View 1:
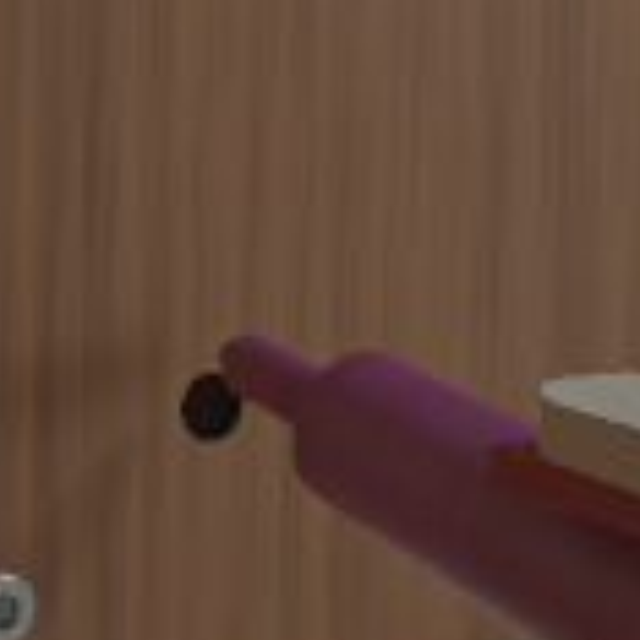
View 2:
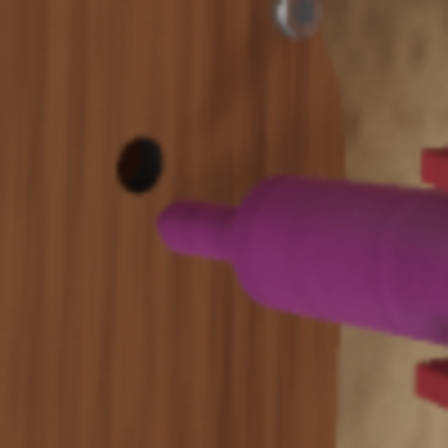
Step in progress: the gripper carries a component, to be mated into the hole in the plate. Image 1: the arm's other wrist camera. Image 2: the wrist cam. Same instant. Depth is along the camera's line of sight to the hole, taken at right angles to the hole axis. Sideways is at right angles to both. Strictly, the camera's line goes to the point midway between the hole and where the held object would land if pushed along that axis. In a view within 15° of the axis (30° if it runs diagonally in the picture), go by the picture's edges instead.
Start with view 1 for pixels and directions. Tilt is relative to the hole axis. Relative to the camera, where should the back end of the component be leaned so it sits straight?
Toward the camera
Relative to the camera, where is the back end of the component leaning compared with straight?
Away from the camera
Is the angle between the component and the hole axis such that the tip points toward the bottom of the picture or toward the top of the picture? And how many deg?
6.6° up
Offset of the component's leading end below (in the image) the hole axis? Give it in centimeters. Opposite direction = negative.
-0.3
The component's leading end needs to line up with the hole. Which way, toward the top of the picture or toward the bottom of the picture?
down
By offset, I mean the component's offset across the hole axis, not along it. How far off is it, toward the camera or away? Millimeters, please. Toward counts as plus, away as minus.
+2 mm
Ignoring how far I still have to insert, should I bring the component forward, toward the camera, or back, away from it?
I should bring it back.
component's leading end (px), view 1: [232, 354]
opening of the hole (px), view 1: [212, 406]
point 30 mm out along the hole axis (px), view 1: [531, 526]
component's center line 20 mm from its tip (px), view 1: [439, 473]
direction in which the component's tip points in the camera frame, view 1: [-0.44, -0.11, 0.89]
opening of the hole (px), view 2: [140, 165]
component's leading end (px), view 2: [165, 223]
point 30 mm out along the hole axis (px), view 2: [438, 266]
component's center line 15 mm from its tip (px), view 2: [303, 244]
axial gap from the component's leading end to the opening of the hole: 0.3 cm
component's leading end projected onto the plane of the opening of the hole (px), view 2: [143, 214]
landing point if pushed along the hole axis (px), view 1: [208, 346]
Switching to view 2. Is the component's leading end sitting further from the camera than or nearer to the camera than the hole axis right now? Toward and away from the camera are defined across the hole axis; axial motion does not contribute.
further
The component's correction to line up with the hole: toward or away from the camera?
Toward
